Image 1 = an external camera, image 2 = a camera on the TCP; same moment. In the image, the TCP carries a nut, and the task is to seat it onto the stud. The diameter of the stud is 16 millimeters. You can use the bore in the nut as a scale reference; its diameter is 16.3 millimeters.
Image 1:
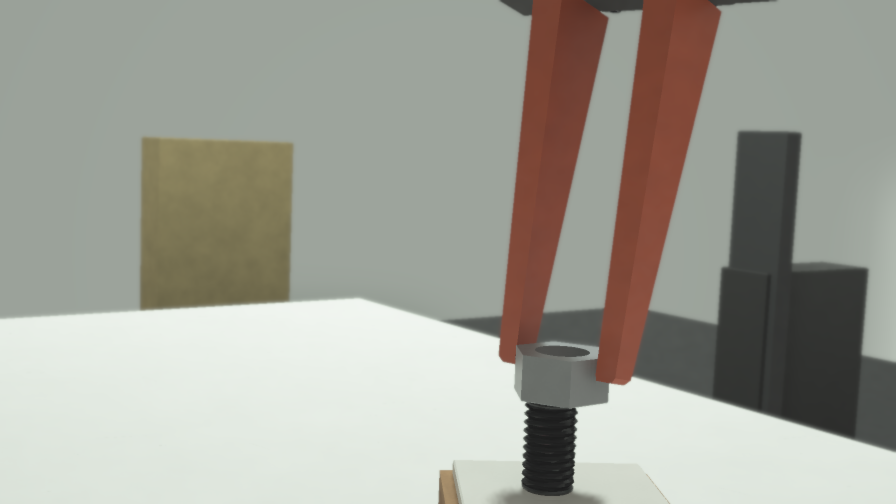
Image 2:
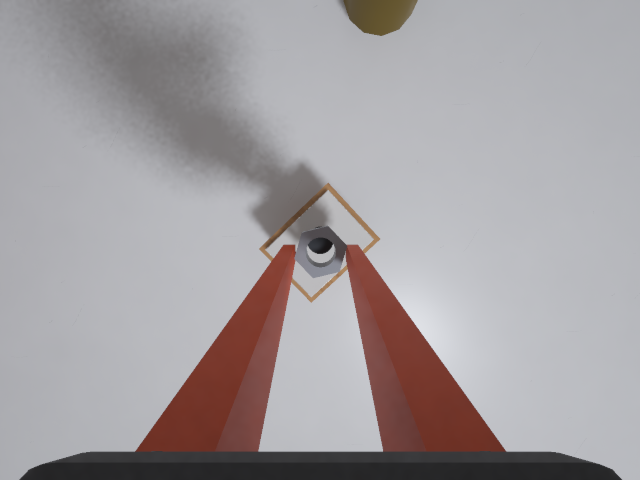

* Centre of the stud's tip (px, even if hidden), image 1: (551, 399)
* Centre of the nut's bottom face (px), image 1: (560, 396)
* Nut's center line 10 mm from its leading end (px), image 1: (561, 363)
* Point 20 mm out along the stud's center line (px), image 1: (555, 332)
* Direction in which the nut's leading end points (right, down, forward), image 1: [-0.04, 0.99, 0.11]
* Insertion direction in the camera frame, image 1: [-0.04, 0.99, 0.10]
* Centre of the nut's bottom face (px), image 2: (320, 249)
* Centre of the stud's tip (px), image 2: (320, 241)
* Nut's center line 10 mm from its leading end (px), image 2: (320, 251)
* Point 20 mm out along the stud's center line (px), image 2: (320, 245)
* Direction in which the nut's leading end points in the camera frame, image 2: [0.01, -0.08, 1.00]
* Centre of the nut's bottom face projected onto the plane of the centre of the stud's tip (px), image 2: (320, 249)
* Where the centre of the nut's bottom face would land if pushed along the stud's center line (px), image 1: (560, 396)
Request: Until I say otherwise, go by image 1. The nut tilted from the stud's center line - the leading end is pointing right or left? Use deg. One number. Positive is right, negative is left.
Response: 0
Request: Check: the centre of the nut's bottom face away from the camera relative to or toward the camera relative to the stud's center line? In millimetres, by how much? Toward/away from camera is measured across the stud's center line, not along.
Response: Away, 4 mm
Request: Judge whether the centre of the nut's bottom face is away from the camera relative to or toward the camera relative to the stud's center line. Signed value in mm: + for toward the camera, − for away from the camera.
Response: -4
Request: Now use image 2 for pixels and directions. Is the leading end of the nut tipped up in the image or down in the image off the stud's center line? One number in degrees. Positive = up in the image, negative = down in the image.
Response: 0
